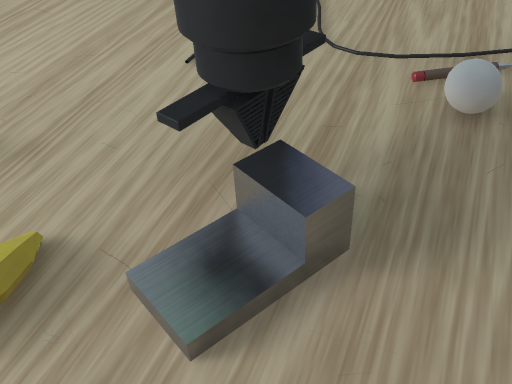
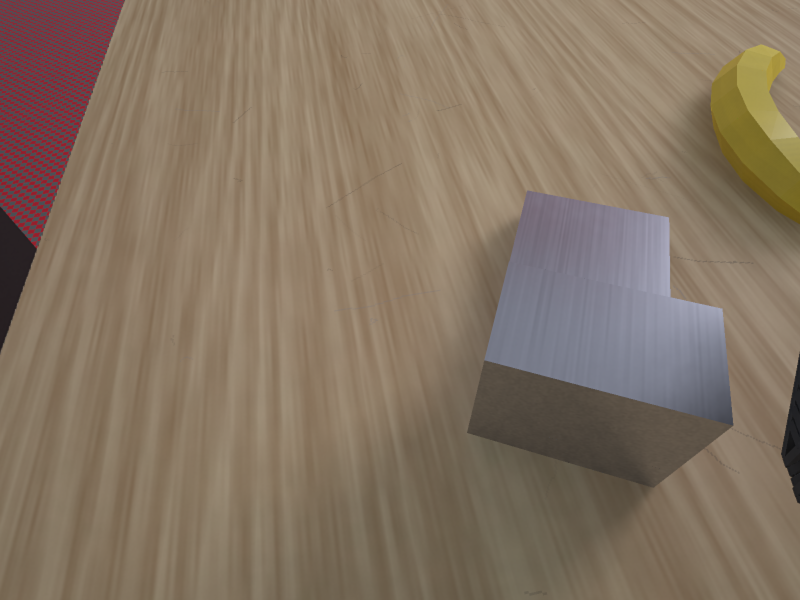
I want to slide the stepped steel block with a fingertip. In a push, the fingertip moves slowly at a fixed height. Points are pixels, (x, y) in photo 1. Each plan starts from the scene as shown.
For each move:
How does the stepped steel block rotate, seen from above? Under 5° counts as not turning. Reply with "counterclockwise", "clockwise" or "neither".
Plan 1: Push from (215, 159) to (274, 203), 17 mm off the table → clockwise
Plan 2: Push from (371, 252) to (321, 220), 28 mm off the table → counterclockwise
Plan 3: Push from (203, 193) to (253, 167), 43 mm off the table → clockwise
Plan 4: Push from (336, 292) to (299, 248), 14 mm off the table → counterclockwise
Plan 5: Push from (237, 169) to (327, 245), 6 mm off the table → clockwise
